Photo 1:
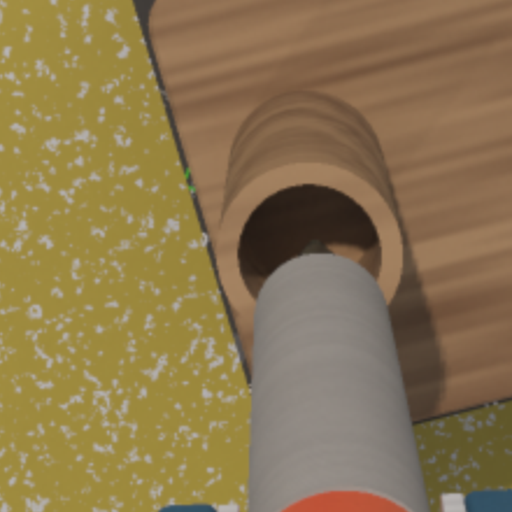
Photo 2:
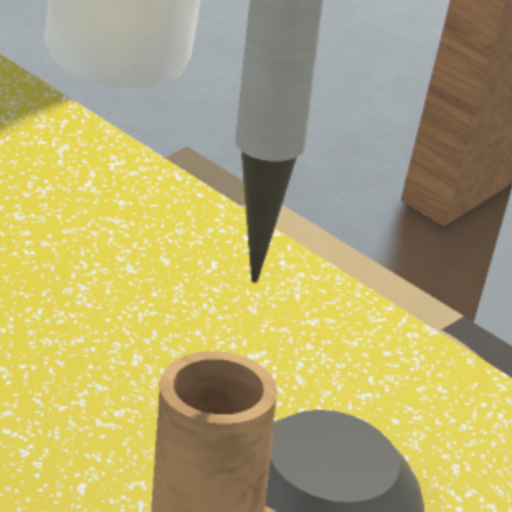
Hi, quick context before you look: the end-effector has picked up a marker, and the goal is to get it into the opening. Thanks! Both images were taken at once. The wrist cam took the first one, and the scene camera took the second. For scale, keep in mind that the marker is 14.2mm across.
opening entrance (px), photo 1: [310, 256]
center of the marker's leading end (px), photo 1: [315, 245]
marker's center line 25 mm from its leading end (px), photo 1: [319, 298]
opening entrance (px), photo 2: [218, 386]
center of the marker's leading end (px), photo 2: [254, 281]
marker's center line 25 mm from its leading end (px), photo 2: [266, 179]
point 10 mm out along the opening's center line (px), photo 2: [221, 348]
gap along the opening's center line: 24 mm
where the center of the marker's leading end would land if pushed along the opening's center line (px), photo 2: [245, 374]
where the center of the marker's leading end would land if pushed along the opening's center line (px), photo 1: [312, 200]
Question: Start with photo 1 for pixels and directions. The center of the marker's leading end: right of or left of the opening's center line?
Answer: right
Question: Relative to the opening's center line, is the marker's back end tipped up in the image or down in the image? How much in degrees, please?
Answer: 1° up
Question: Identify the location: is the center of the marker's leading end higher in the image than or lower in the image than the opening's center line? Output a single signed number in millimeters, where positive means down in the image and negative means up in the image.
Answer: -8
